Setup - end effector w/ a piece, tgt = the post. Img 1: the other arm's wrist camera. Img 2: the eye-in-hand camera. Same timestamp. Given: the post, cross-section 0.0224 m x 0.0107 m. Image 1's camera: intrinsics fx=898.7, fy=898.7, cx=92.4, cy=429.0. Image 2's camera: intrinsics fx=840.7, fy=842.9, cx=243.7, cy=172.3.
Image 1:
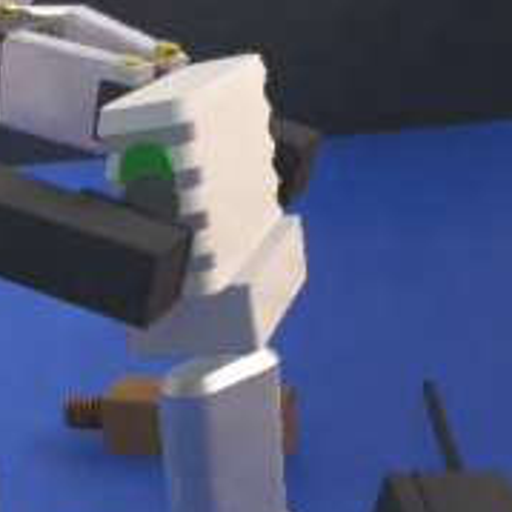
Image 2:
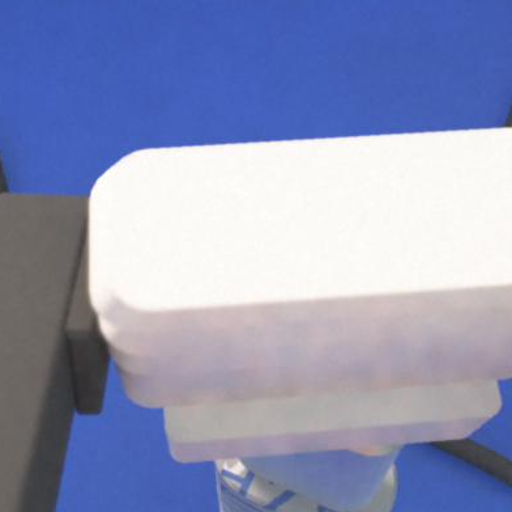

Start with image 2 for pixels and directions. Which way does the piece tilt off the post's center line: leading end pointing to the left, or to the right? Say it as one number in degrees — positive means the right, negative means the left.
-3
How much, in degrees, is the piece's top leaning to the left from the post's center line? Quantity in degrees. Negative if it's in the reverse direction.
-3
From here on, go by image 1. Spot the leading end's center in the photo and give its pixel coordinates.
[222, 315]
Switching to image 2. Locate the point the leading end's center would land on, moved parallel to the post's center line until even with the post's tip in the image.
[307, 376]
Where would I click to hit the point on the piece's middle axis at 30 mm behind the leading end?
[351, 242]
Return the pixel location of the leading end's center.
[311, 355]
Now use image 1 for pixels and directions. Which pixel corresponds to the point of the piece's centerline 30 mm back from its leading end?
[191, 119]
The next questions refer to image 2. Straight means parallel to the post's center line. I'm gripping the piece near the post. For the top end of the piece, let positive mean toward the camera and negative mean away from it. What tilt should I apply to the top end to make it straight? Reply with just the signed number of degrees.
-3
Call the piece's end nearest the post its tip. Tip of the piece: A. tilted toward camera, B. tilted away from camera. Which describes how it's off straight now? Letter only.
B
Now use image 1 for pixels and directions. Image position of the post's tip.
[217, 359]
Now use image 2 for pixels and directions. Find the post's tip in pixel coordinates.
[323, 382]
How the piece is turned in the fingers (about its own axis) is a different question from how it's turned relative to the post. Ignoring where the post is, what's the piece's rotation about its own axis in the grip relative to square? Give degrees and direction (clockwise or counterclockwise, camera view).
6° counterclockwise
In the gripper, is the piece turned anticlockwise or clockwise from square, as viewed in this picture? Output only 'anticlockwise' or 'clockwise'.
anticlockwise
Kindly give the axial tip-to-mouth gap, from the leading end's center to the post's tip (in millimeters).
7 mm
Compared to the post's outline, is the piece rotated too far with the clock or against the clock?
against
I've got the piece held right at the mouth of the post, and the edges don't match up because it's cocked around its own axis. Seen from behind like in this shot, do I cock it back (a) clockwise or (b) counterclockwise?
a
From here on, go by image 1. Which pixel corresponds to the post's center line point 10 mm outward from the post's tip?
[212, 299]
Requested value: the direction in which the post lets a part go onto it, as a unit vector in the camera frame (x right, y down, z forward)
[0.13, 0.89, 0.44]
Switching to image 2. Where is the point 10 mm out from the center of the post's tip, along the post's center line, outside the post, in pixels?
[331, 350]
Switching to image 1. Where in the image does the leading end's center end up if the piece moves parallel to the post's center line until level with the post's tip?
[225, 354]
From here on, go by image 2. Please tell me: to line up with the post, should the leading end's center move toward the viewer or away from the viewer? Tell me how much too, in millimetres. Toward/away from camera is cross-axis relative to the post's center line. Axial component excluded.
0 mm
